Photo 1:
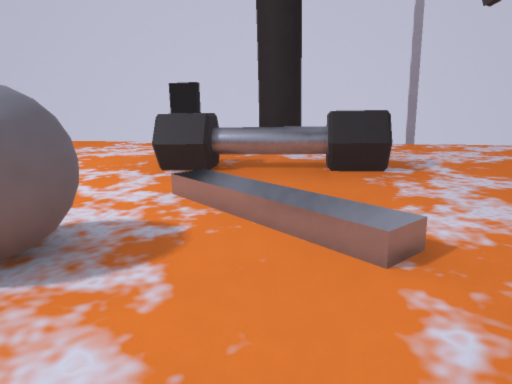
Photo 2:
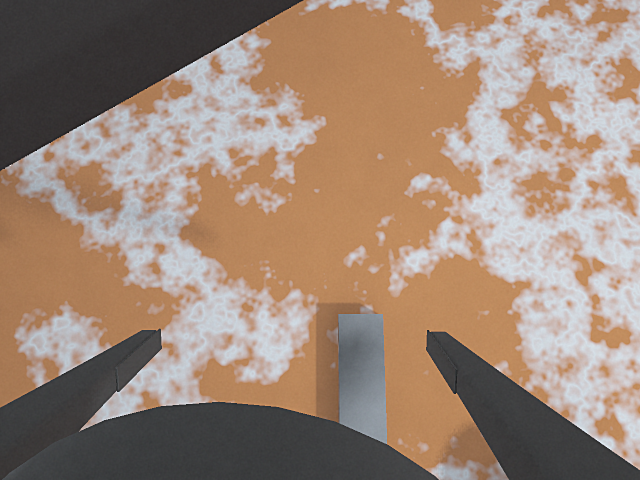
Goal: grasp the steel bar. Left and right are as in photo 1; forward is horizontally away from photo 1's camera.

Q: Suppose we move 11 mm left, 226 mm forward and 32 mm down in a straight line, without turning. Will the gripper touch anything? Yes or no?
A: No
